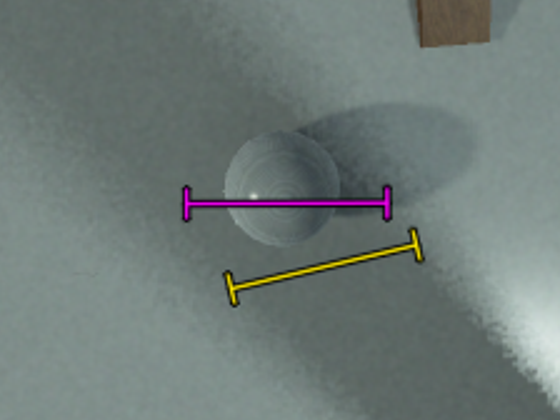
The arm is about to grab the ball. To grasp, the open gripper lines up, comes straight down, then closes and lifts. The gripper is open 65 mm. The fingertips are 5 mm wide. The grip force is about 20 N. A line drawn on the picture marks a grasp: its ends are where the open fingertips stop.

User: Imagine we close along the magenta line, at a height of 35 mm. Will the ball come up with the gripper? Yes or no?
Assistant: No
